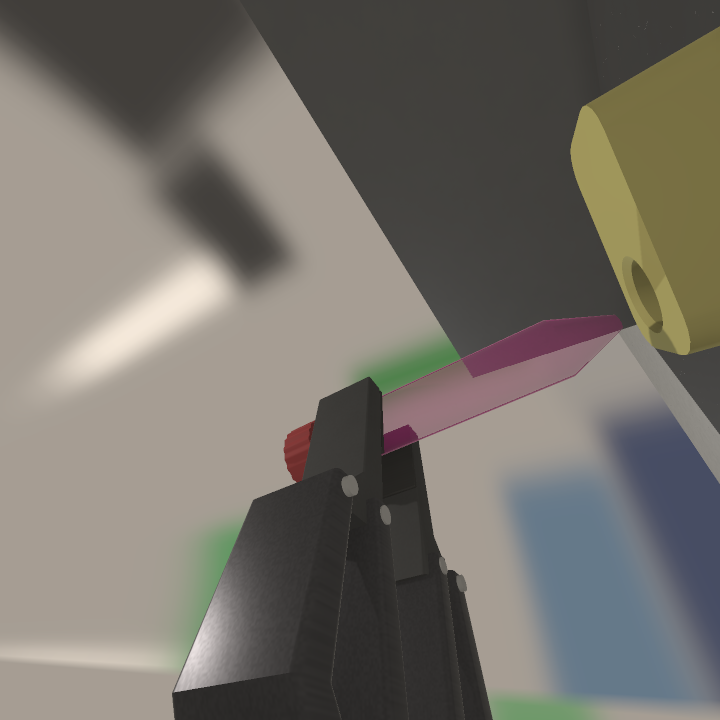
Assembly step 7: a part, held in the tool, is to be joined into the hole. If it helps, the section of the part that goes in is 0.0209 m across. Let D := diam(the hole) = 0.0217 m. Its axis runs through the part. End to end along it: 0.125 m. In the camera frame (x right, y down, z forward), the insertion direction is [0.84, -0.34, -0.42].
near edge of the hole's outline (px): (651, 290)
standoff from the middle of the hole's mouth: 8.2 mm
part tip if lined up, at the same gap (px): (610, 305)
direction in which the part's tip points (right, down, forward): [0.86, -0.44, -0.28]
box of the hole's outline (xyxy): [624, 262, 659, 327]
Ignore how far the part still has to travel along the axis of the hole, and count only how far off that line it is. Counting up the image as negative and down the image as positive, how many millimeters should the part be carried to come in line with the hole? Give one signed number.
-5.7 mm
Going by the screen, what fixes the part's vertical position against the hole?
Bring it higher
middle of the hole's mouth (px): (640, 294)
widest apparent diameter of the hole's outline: 71 px
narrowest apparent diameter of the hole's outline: 21 px
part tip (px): (617, 322)
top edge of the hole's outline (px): (626, 262)
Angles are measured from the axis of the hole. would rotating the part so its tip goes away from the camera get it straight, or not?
no
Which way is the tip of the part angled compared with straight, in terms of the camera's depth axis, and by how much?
Away from the camera, 8°
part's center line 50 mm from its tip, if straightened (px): (467, 372)
